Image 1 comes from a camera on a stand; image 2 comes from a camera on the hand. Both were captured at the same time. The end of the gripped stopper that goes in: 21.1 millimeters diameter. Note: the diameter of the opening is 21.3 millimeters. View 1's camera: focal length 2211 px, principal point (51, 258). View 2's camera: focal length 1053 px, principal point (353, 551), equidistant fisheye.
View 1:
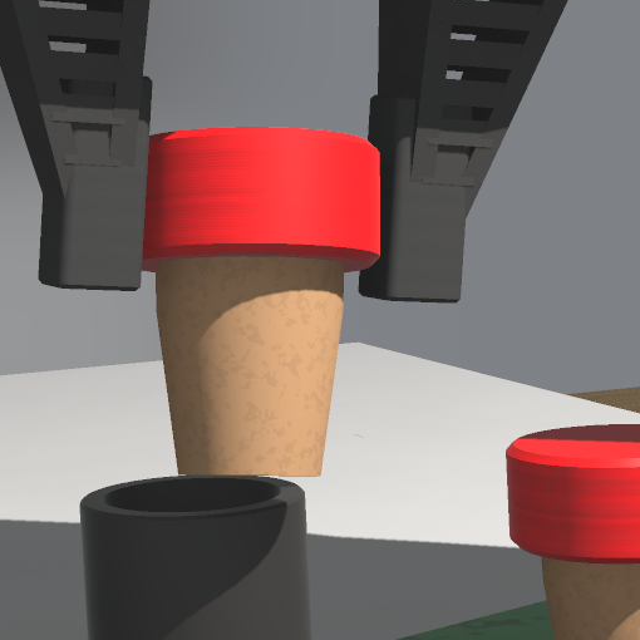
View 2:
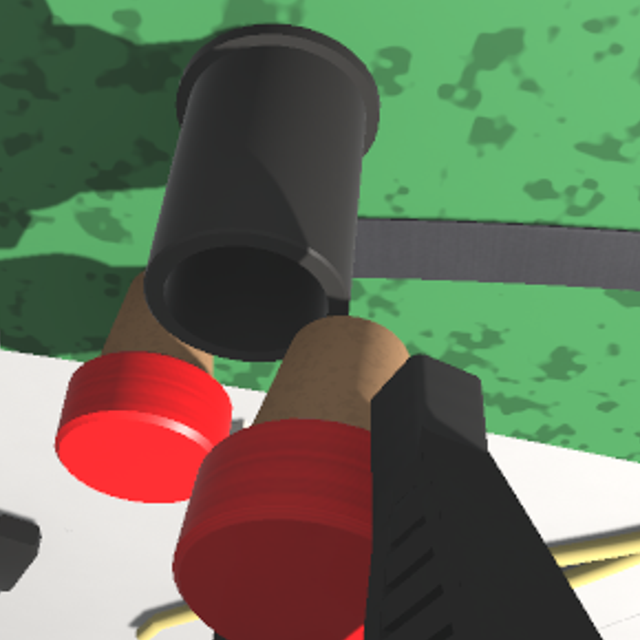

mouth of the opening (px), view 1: (191, 494)
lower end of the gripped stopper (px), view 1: (249, 475)
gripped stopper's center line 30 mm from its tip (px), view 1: (249, 211)
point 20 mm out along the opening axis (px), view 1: (182, 327)
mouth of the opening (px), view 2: (245, 302)
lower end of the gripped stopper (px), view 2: (349, 362)
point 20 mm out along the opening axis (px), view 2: (225, 431)
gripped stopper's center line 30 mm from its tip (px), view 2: (314, 544)
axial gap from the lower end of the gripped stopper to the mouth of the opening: 4 mm
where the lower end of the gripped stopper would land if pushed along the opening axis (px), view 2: (351, 336)
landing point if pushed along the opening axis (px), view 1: (251, 513)
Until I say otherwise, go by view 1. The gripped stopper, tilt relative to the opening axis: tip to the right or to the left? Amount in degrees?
left, 3°
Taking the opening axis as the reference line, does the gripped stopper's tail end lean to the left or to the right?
right
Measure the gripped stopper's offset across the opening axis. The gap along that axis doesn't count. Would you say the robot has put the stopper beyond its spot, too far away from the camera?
No
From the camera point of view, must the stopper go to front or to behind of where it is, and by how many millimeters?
To behind, 13 mm
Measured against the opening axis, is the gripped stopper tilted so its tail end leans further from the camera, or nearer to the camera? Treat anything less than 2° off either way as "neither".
further
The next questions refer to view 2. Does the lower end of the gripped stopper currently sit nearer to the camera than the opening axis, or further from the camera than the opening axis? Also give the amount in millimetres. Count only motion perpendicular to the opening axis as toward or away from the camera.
further, 5 mm
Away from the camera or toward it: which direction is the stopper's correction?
Toward the camera.
